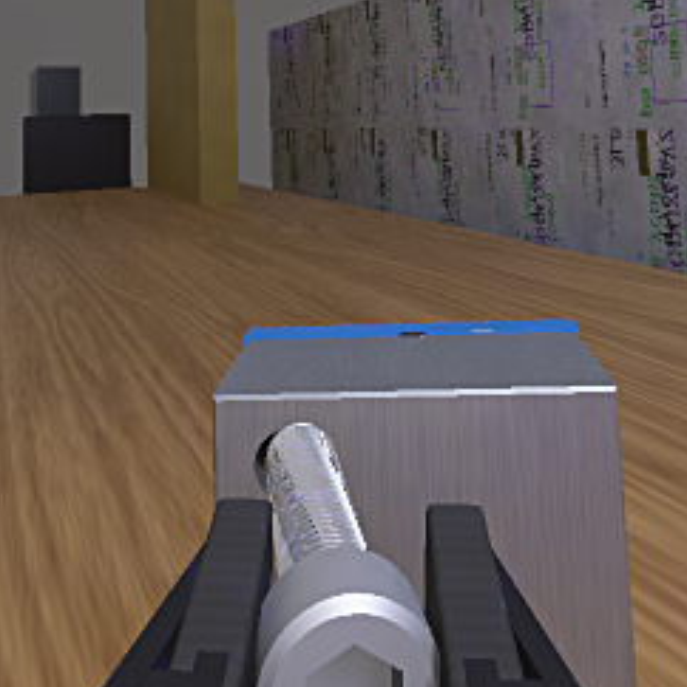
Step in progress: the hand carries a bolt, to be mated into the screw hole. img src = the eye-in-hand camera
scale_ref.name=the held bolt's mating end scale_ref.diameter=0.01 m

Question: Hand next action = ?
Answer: Tilt the bolt's rear end 9.4° to the left and 4.7° away from the viewer, pivoting on its tip. Move the bolt 1.4 mm to the left and 8.5 mm away from the viewer. Then guide it straight in.
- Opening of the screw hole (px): (288, 465)
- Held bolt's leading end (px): (300, 458)
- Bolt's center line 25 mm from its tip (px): (316, 532)
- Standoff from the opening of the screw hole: 18.5 mm
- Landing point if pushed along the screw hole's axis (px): (312, 415)
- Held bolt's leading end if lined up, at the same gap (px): (272, 515)
